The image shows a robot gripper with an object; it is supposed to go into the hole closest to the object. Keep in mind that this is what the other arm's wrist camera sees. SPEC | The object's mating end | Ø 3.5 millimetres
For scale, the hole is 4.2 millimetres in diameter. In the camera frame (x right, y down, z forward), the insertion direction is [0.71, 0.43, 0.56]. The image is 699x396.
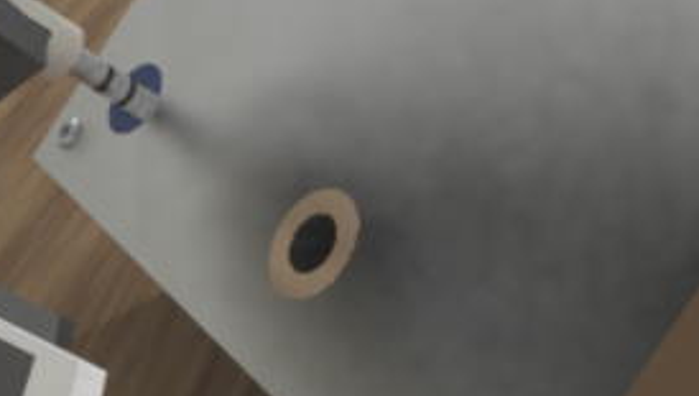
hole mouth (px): x=135, y=98
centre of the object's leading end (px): x=152, y=110
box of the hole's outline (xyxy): [123, 83, 147, 114]
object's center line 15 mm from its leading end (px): x=56, y=49
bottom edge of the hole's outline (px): x=126, y=113
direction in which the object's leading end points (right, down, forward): [0.71, 0.45, 0.54]
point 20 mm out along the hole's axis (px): x=6, y=21
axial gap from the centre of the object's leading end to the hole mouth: 0 mm
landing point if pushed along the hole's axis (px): x=154, y=110
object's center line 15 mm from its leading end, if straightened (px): x=56, y=52

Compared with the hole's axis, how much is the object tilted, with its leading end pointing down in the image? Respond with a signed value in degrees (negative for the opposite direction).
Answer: 1.0

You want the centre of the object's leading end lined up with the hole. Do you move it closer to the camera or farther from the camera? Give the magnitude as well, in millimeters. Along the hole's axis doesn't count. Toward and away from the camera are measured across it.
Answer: farther, 5 mm

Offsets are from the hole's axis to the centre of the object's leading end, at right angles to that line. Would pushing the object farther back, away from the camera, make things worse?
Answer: No

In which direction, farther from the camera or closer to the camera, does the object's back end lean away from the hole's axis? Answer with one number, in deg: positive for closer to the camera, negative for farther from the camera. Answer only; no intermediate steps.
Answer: -1.4
